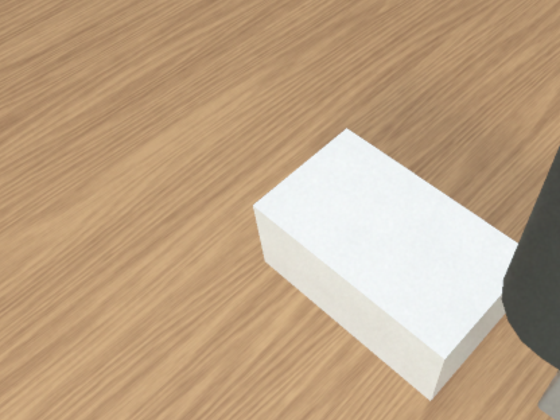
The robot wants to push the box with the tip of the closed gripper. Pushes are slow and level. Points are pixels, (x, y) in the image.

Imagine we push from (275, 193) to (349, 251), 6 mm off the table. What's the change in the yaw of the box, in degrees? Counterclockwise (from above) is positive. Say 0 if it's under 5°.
0
